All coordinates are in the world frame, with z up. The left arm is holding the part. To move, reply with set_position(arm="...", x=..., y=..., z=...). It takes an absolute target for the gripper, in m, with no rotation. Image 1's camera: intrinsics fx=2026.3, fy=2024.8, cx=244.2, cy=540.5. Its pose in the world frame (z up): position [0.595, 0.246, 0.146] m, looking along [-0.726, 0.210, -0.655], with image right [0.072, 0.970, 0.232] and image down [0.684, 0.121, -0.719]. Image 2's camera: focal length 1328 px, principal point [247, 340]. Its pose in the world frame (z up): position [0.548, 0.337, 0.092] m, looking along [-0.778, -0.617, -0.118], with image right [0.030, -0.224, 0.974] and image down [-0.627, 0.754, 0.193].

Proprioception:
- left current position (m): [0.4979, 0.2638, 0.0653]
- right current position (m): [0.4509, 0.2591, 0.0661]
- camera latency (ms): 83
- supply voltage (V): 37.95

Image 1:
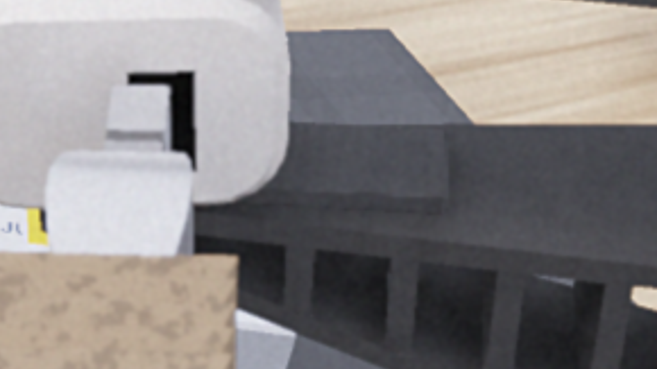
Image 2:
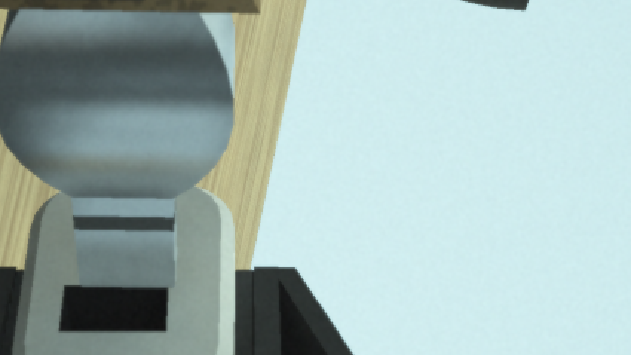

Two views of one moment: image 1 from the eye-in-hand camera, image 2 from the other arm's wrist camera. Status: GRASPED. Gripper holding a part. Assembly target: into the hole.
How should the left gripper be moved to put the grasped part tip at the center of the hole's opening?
set_position(arm="left", x=0.4949, y=0.2656, z=0.0644)

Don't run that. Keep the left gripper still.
set_position(arm="left", x=0.4979, y=0.2638, z=0.0653)
